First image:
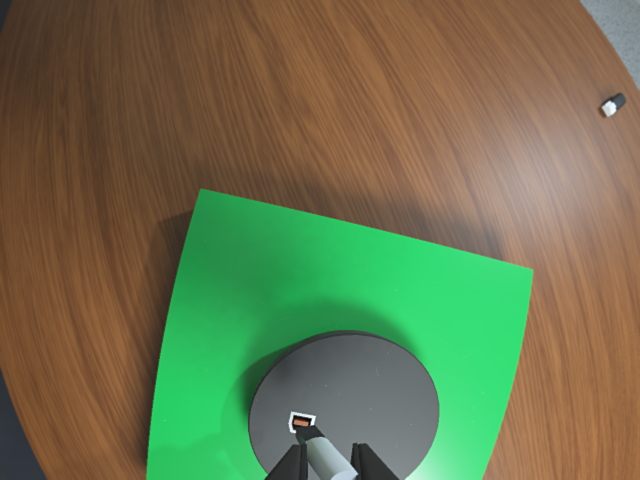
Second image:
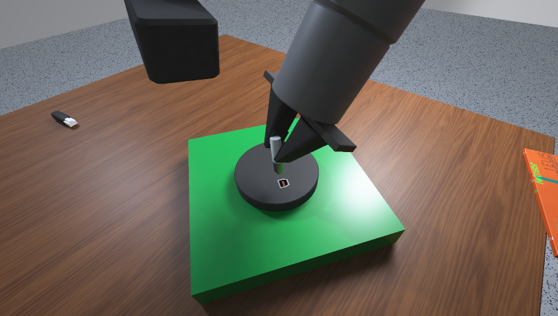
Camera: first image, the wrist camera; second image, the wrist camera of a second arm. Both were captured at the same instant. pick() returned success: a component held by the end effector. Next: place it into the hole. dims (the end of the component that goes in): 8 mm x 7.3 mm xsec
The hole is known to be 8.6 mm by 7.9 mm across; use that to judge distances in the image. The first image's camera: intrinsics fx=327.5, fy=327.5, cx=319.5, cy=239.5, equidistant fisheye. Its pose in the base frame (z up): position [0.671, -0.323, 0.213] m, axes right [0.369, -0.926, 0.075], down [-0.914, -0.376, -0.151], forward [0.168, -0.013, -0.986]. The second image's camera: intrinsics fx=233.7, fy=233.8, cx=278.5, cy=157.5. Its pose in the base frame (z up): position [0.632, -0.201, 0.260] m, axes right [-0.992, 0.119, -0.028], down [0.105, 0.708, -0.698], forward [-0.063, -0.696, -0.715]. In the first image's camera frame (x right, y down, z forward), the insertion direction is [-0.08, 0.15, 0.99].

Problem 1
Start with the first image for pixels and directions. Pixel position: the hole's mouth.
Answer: (301,423)

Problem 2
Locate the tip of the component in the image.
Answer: (304,433)

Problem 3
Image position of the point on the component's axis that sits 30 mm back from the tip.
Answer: (336,473)

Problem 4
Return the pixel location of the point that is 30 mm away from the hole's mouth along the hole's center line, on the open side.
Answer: (302,454)

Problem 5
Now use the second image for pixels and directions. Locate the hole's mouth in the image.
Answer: (283,183)

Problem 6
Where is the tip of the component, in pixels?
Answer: (279,171)

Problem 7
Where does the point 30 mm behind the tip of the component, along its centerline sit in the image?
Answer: (275,143)

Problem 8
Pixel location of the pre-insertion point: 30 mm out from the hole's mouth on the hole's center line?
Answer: (283,162)

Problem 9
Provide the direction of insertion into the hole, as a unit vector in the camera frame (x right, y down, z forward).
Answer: [0.03, 0.70, 0.72]

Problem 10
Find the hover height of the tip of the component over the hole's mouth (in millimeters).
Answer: 18 mm

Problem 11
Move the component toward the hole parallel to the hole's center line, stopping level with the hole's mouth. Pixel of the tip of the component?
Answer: (280,183)

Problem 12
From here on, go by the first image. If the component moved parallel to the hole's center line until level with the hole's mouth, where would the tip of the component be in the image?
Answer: (303,417)

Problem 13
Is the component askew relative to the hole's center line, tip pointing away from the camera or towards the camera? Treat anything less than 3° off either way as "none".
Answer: Towards

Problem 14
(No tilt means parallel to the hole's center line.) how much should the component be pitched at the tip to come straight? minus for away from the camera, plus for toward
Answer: -5°

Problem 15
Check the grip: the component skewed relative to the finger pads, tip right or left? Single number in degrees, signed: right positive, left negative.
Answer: -22

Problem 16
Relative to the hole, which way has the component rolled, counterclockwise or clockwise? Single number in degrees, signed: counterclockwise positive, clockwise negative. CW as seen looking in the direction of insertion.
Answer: +13

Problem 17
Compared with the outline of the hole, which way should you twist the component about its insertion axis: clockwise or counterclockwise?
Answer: Twist it clockwise.

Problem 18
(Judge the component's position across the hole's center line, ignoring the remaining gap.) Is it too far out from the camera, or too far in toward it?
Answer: Too far in toward the camera, 3 mm.

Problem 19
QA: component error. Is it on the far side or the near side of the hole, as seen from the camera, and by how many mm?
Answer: Near side, 3 mm

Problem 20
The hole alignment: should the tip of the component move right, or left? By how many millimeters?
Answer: Left, 1 mm

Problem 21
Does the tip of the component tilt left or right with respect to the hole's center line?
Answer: Left

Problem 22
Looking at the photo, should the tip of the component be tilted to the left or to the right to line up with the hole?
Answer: To the right.

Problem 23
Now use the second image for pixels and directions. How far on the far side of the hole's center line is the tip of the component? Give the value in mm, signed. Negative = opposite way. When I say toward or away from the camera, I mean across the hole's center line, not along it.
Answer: -1

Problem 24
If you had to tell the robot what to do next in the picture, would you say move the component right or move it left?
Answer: I'd say move it right.
